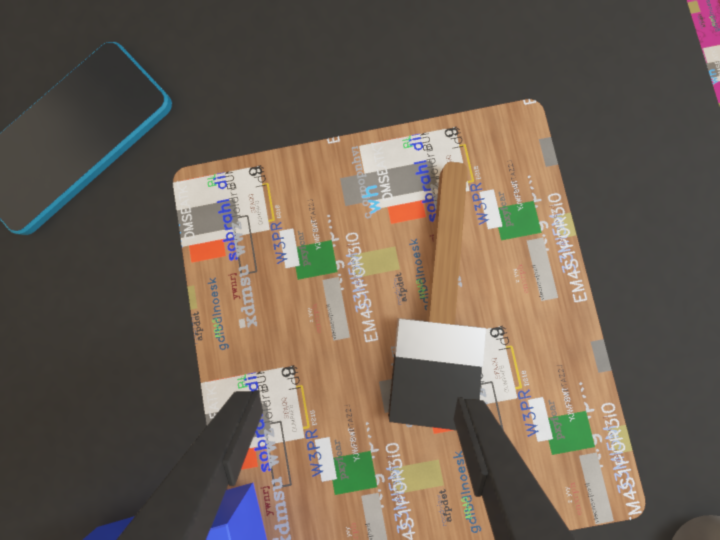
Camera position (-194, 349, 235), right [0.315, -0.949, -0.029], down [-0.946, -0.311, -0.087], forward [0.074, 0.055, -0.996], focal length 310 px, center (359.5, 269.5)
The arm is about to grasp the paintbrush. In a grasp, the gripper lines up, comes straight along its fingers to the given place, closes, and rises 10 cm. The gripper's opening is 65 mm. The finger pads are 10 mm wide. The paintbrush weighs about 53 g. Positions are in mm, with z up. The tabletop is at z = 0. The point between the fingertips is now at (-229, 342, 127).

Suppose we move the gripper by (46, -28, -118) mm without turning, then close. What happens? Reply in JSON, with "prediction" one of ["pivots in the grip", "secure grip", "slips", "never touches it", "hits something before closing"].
{"prediction": "secure grip"}

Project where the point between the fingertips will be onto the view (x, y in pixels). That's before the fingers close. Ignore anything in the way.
(420, 297)

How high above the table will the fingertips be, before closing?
9 mm

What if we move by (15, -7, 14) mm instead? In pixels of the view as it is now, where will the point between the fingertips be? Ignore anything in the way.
(394, 378)

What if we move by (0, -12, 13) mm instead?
(395, 433)
